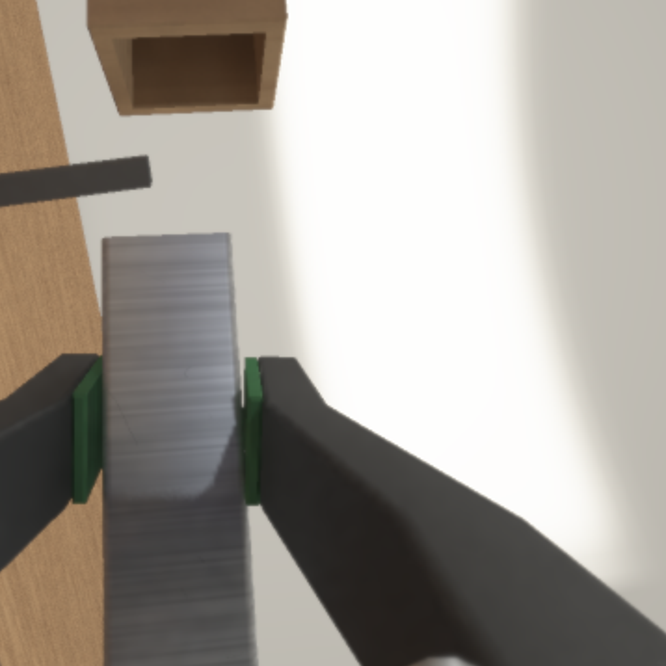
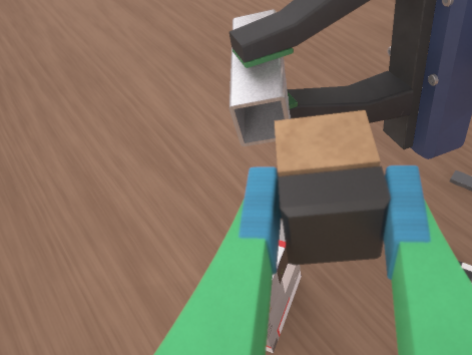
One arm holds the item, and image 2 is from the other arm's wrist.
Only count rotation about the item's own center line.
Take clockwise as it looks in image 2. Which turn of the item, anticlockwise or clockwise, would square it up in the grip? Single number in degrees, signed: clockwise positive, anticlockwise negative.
4
